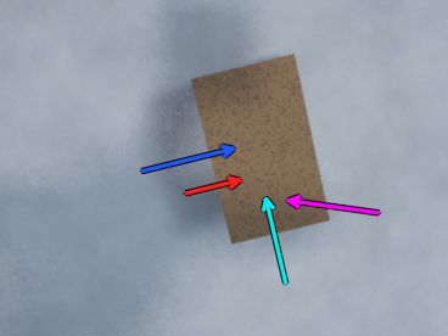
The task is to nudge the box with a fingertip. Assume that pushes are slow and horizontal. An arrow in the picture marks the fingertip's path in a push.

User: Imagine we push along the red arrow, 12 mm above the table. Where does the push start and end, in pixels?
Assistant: From [186, 193] to [239, 180]

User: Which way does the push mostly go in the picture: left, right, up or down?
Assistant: right

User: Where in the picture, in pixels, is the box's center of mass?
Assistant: [254, 145]

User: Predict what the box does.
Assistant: It slides, and turns counterclockwise by about 30° (seen from above).
